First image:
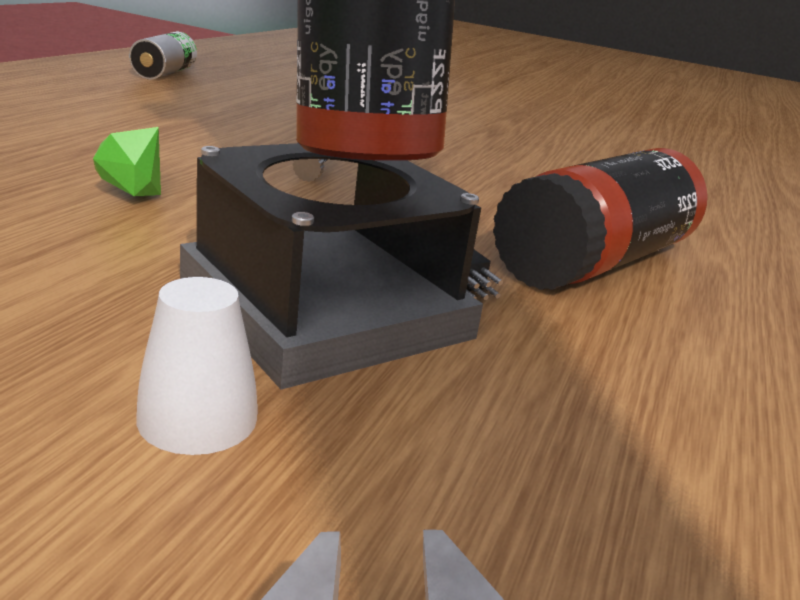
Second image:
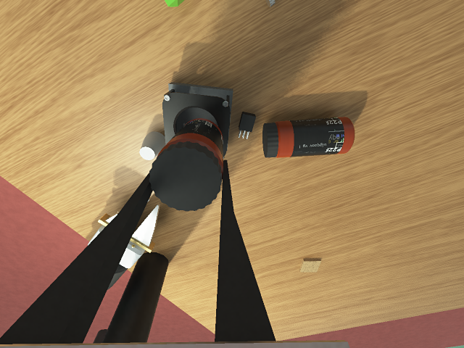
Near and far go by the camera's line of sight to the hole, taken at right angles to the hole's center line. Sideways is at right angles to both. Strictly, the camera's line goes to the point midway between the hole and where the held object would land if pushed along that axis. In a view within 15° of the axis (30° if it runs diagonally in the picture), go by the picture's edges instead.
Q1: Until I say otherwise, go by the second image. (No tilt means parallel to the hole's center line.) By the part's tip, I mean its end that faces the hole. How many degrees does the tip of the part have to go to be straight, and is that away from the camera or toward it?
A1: 9°, toward the camera

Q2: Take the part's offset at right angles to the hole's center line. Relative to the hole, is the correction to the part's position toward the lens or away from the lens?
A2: Toward the lens

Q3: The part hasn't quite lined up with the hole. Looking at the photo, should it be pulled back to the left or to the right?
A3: It should be pulled back to the left.
